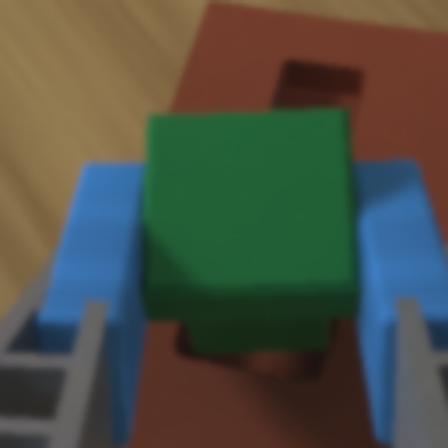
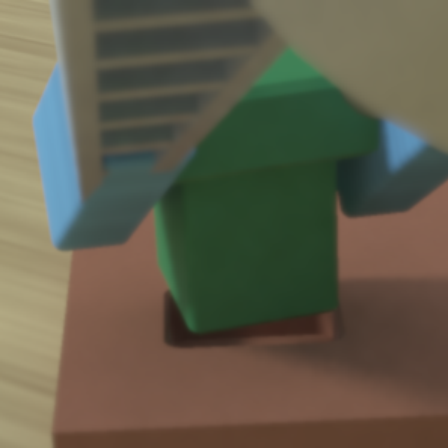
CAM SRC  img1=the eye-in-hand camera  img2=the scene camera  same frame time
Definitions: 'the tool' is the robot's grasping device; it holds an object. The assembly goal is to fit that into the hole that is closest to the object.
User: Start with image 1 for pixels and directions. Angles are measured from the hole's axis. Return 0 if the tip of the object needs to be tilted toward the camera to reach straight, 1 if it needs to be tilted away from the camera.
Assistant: 0
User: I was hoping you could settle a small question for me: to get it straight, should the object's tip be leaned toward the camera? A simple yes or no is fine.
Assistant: Yes
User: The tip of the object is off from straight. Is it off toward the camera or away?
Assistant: away
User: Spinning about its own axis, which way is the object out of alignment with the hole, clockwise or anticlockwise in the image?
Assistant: It's out anticlockwise.
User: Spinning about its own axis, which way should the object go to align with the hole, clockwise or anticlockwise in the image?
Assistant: It should go clockwise.
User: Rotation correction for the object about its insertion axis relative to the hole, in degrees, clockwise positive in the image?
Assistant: +13.0
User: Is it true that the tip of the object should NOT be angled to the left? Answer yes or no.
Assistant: no
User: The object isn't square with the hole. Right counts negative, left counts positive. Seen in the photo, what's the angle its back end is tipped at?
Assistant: 2.4°
